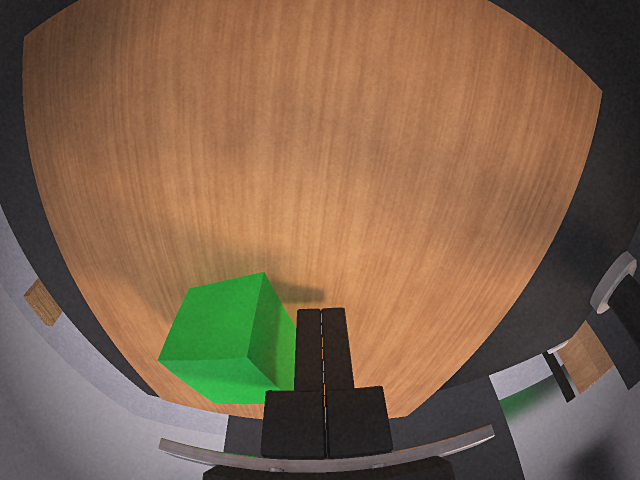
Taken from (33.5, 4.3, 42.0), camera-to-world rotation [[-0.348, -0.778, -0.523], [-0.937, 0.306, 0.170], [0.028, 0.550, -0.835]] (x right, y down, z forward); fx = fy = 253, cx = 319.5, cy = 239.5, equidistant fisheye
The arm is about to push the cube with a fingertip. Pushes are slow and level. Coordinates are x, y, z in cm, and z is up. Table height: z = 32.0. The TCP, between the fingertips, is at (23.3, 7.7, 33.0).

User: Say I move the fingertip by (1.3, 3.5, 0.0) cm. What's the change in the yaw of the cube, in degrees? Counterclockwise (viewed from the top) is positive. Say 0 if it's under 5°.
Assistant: 11

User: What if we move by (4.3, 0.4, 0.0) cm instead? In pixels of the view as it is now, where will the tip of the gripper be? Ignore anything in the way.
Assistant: (280, 257)
